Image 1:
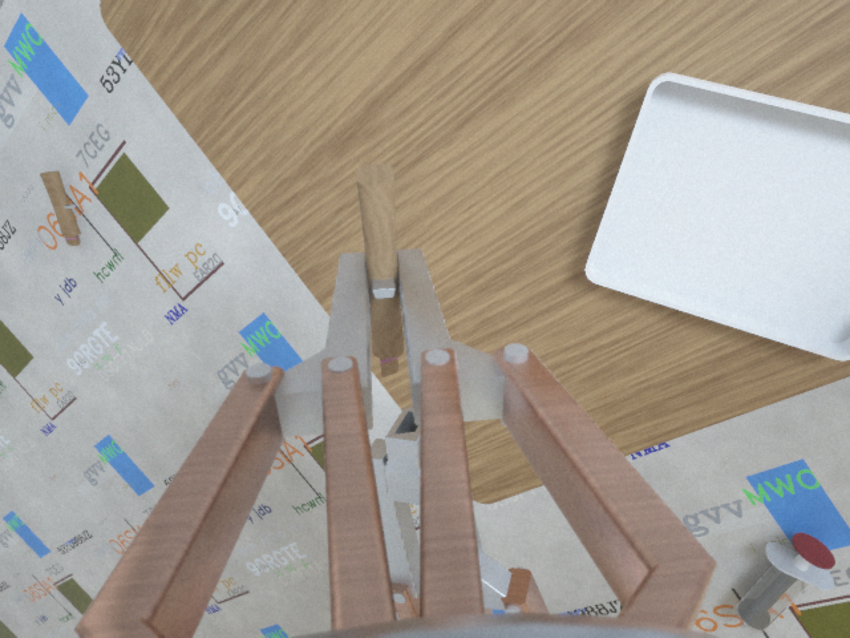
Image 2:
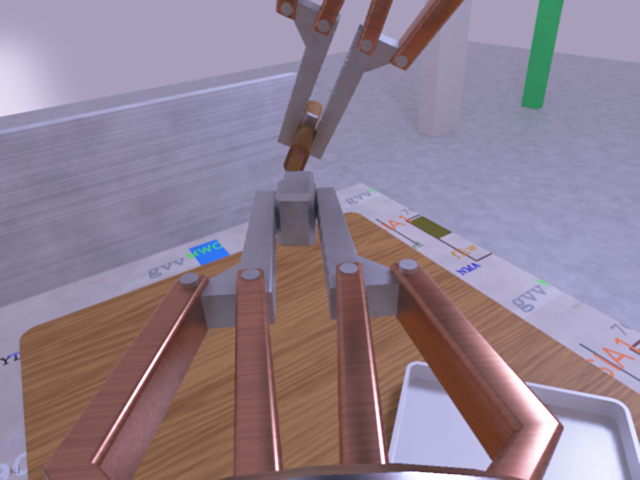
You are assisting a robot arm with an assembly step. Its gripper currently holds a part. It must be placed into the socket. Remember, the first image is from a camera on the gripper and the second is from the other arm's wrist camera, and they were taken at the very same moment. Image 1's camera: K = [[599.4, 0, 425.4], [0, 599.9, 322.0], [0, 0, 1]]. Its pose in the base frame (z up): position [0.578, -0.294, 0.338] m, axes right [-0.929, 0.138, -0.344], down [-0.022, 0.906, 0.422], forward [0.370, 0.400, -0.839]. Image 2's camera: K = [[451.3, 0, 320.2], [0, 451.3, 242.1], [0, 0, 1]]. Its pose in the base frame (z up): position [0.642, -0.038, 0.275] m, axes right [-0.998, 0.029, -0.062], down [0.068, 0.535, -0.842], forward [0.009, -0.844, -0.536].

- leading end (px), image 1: (389, 367)
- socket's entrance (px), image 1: (410, 423)
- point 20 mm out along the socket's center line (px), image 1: (404, 365)
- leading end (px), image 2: (293, 169)
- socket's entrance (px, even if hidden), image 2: (299, 192)
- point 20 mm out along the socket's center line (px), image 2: (303, 171)
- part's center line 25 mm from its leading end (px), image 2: (302, 142)
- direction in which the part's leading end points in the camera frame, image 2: [-0.12, 0.62, -0.78]
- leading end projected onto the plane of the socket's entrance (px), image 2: (288, 189)
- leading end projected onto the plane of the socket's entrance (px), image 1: (396, 423)
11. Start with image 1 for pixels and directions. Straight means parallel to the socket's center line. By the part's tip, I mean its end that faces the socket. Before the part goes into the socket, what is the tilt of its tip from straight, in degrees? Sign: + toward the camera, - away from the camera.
-8°
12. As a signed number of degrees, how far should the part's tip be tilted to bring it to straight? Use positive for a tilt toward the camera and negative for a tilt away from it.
+8°
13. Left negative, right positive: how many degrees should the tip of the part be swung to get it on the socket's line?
2°
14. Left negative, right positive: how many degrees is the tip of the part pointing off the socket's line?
-2°
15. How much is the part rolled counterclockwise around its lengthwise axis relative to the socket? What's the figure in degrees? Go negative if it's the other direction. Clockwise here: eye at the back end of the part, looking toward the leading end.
23
